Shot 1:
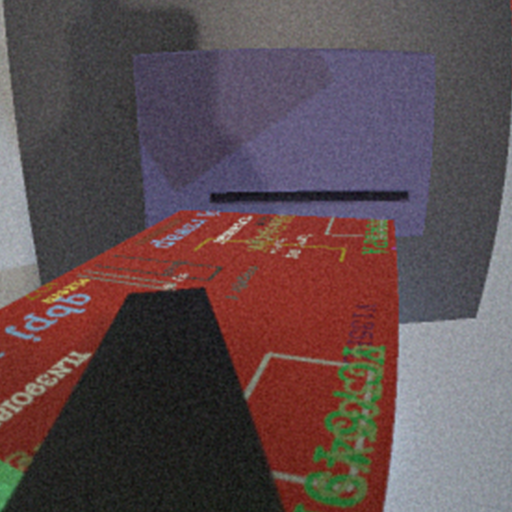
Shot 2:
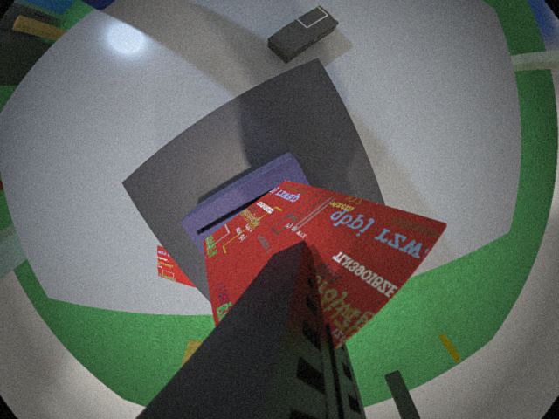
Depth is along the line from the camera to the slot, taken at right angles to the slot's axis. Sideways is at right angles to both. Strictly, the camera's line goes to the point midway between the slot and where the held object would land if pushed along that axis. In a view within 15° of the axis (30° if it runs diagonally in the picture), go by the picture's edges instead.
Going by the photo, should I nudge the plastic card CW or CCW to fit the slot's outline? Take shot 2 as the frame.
Nudge it 2° CW.
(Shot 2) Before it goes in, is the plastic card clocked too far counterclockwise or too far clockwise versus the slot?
counterclockwise
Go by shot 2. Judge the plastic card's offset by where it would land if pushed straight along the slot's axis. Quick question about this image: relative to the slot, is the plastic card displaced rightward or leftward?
It's displaced rightward.
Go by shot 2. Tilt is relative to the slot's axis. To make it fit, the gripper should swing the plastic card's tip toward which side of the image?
Right
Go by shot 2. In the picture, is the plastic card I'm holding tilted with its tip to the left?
Yes
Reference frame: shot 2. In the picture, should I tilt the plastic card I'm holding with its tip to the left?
No
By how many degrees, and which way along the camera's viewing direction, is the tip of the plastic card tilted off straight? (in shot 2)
13° away from the camera
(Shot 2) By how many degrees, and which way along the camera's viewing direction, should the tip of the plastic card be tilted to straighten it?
13° toward the camera
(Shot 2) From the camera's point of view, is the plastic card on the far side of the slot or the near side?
The near side
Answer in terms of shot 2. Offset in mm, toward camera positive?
8.5 mm
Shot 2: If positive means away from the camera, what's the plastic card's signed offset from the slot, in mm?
-8.5 mm
